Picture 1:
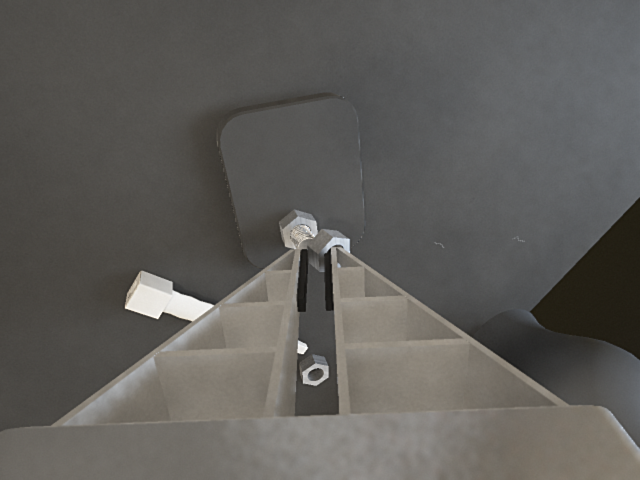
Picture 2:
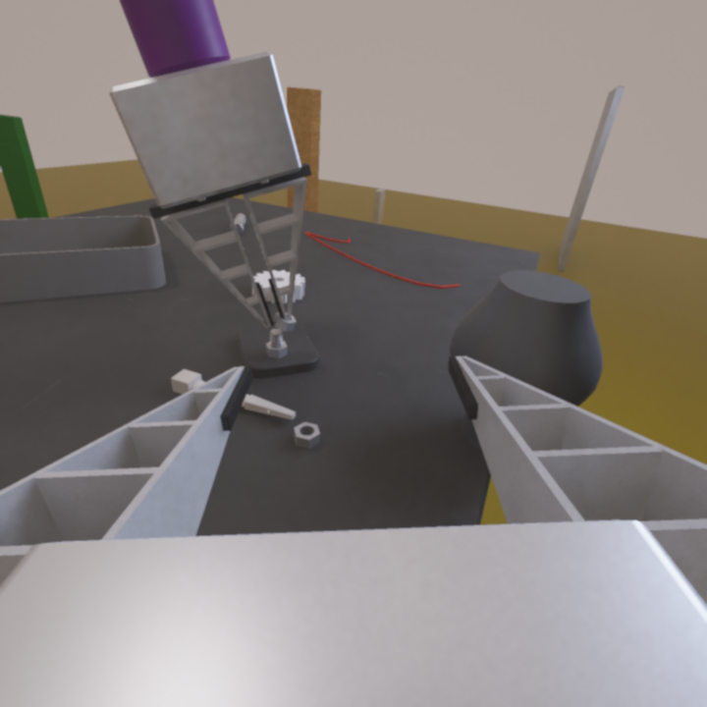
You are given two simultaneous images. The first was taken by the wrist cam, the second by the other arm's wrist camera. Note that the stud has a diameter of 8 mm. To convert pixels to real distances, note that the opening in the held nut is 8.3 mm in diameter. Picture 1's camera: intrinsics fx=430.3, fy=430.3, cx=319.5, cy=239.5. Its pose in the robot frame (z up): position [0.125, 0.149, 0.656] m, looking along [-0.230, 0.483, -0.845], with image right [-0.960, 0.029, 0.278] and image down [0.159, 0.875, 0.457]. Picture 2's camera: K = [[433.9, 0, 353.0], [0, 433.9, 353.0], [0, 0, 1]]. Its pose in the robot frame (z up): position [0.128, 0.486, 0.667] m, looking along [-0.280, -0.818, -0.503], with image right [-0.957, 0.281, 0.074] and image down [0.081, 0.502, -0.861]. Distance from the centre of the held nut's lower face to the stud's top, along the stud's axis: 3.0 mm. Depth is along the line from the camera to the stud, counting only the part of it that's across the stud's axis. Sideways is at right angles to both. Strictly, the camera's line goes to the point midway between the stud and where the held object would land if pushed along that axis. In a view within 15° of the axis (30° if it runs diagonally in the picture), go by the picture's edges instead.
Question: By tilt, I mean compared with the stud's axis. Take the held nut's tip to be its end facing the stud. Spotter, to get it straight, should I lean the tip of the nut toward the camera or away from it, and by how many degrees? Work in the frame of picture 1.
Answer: Away from the camera, 12°

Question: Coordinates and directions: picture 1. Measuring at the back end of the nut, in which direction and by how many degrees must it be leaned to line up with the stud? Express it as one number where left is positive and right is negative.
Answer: +16°

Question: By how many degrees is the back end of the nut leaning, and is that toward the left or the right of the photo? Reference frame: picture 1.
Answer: 16°, toward the right.

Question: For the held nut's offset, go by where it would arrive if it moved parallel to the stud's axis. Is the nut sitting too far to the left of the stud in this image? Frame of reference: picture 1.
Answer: No
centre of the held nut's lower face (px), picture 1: (322, 246)
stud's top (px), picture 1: (308, 247)
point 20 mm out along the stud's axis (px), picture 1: (324, 278)
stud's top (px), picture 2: (276, 331)
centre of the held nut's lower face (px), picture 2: (282, 325)
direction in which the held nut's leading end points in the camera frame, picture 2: [-0.40, 0.80, 0.44]
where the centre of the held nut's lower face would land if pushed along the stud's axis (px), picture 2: (282, 329)
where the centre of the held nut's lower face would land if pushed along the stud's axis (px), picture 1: (320, 242)
